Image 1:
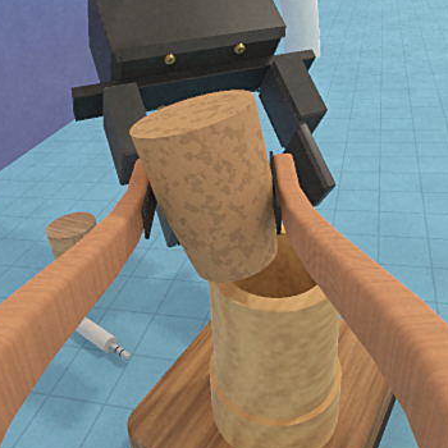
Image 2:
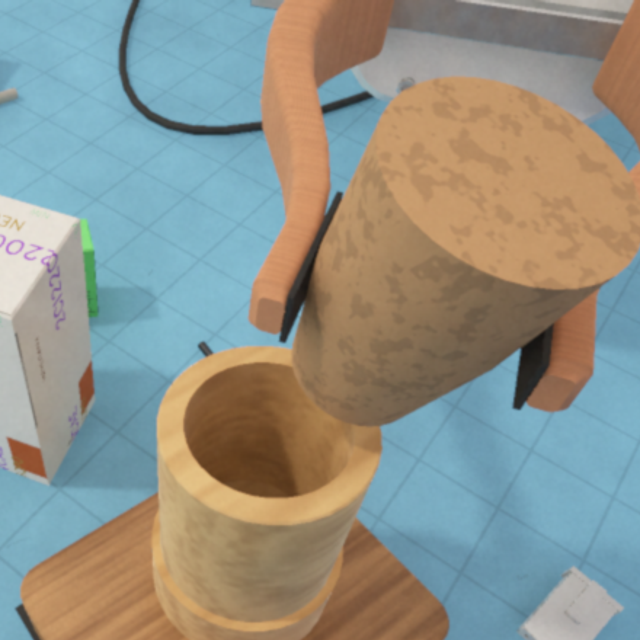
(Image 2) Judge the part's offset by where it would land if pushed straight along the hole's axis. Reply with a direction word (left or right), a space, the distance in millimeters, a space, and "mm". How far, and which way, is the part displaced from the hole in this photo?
right 12.4 mm
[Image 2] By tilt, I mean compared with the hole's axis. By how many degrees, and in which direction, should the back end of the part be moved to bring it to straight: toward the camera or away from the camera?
8°, away from the camera
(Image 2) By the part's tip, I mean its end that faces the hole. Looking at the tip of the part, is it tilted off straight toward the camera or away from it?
Away
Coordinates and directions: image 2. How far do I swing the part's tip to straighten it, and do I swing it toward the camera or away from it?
8°, toward the camera
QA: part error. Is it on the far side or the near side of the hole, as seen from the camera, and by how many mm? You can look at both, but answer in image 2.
Far side, 9.3 mm
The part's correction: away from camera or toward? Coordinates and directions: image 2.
Toward the camera.
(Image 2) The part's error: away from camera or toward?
Away from the camera.
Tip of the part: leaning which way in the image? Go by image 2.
Left
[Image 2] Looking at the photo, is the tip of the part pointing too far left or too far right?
It's pointing too far left.
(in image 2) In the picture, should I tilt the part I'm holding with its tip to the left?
No
